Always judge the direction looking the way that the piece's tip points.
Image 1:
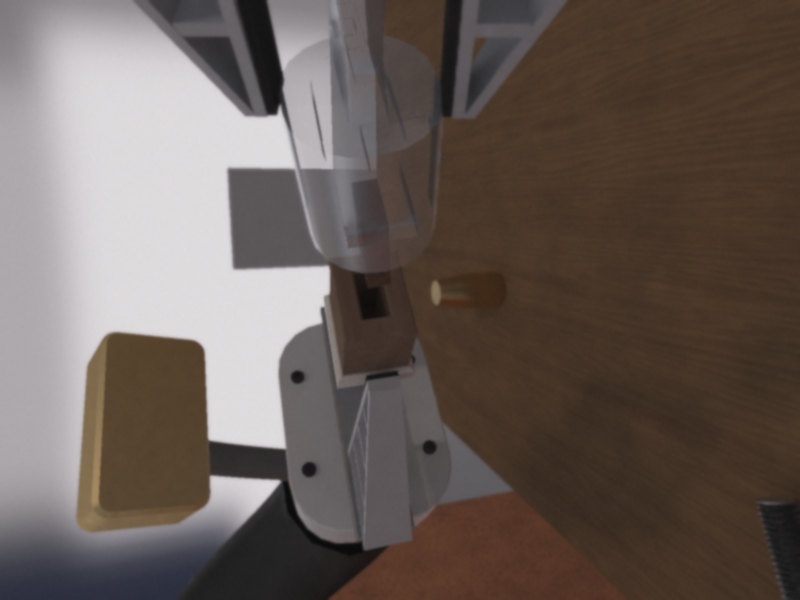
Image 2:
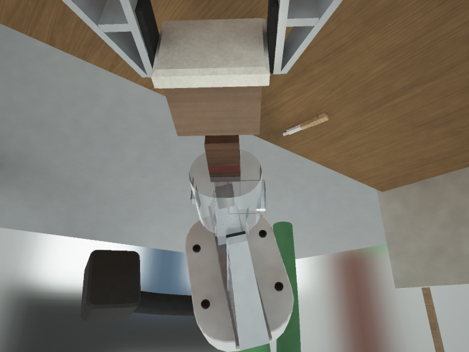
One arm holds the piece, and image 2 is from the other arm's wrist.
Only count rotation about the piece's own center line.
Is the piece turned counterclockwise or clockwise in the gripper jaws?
counterclockwise
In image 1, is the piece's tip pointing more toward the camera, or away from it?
away
